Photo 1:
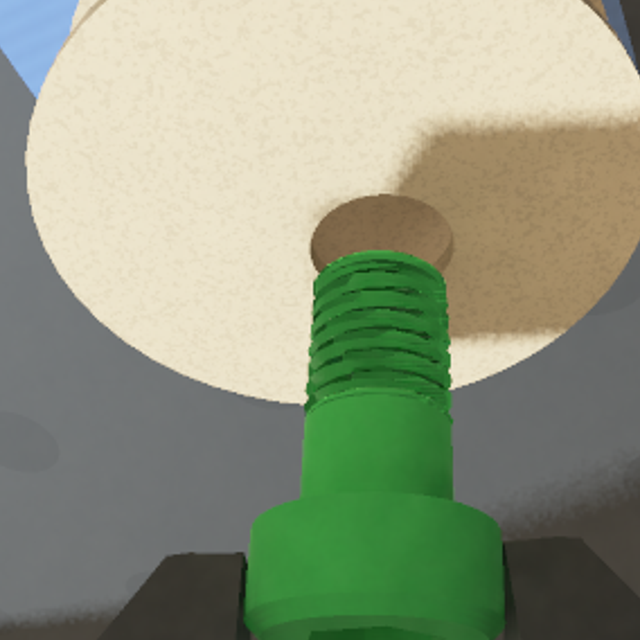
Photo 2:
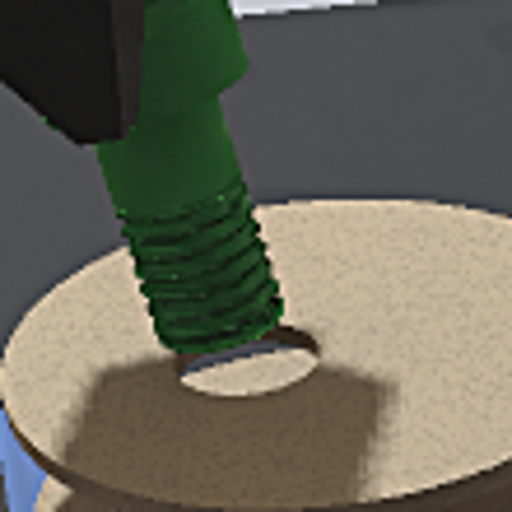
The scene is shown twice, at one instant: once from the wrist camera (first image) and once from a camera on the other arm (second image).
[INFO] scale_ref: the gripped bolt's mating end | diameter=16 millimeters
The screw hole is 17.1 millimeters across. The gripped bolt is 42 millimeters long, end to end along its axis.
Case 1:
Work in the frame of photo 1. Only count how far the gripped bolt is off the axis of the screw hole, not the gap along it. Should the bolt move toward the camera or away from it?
toward
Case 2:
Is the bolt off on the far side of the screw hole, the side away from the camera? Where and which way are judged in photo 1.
Yes
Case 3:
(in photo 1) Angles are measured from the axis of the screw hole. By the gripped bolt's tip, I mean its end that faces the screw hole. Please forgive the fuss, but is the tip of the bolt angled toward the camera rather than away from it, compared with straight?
Yes
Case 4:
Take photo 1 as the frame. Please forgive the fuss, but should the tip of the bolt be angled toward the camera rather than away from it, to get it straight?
No
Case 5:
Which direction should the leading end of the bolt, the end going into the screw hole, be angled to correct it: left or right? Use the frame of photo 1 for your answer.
left
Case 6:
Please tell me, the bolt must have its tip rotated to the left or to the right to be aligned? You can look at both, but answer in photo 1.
To the left.
